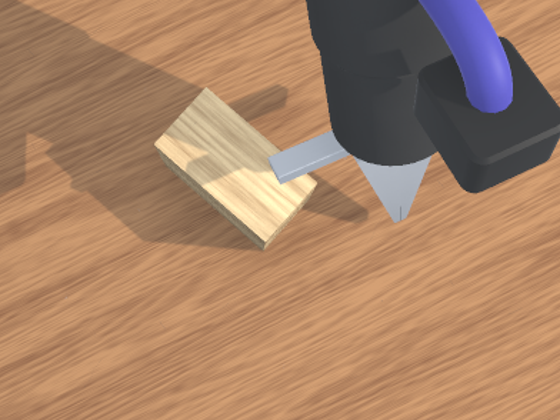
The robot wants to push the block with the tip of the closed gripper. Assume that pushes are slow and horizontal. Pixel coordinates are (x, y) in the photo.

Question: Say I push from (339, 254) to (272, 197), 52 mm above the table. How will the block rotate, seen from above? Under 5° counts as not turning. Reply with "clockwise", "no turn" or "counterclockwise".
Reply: no turn
